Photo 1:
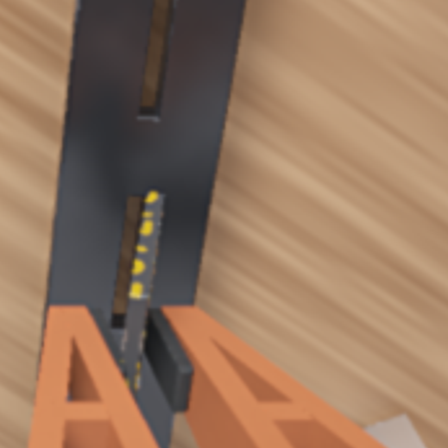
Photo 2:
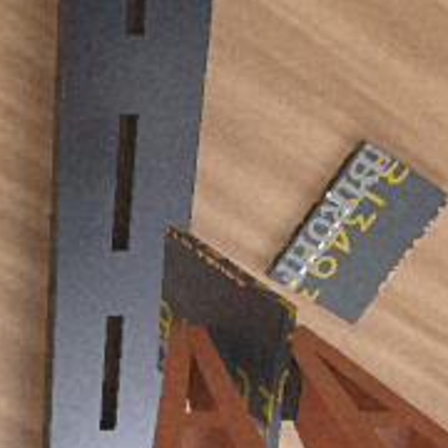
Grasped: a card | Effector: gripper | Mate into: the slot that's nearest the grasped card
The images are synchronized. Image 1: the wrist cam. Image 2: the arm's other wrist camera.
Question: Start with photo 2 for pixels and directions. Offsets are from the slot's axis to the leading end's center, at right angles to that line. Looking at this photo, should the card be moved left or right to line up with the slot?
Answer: It should be moved left.
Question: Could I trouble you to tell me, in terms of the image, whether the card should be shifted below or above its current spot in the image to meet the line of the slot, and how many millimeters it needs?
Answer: Above, 10.6 mm
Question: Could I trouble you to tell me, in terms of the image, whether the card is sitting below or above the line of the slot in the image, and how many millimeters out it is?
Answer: Below, 10.6 mm
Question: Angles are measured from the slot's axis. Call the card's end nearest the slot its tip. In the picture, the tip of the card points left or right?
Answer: left
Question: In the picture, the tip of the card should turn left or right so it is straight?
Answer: right
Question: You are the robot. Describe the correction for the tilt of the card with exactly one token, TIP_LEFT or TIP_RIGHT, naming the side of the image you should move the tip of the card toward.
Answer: TIP_RIGHT
